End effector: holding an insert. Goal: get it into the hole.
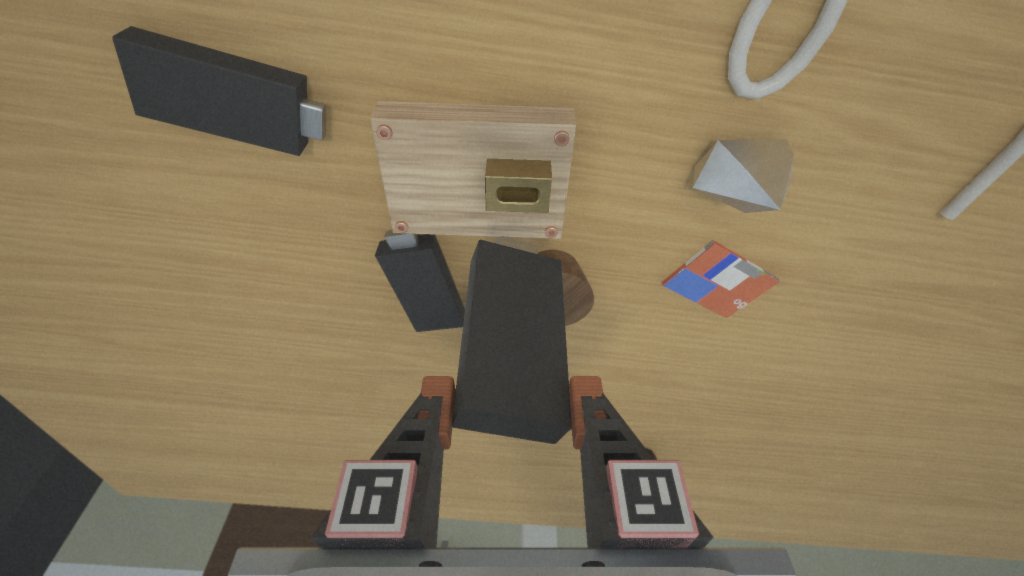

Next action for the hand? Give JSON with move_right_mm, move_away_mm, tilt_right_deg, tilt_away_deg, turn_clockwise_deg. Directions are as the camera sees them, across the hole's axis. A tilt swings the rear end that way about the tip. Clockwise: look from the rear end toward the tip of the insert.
{"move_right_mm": 0.2, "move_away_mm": -3.3, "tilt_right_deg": 0, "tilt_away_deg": -3, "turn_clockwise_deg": -17}
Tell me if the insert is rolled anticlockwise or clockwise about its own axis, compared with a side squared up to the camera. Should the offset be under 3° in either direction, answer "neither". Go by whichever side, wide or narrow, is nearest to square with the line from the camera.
clockwise
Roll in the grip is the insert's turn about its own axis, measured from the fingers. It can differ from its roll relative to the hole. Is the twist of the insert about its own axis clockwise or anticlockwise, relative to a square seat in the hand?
clockwise
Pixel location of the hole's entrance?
(517, 195)
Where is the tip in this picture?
(516, 245)
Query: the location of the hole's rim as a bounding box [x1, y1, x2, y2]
[496, 187, 538, 203]
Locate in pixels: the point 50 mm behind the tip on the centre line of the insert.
(513, 352)
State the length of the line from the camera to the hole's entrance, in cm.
20.6 cm
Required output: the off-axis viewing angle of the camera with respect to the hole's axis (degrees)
35°
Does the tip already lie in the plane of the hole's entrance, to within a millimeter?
no
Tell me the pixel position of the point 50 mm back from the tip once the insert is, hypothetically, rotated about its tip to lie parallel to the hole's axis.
(513, 347)
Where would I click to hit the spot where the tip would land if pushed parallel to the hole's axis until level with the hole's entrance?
(517, 202)
